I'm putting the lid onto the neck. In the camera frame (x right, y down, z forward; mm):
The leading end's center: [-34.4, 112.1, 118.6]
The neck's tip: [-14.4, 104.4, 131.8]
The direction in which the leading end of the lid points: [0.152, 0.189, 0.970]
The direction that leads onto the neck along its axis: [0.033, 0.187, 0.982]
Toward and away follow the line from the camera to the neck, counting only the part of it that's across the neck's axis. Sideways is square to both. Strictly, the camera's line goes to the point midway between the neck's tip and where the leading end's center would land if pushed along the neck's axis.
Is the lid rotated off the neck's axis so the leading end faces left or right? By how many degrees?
7° right
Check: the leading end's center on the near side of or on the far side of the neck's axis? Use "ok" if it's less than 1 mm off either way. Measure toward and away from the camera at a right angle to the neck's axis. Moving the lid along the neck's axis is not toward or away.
far side
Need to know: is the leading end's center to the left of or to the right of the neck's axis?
left
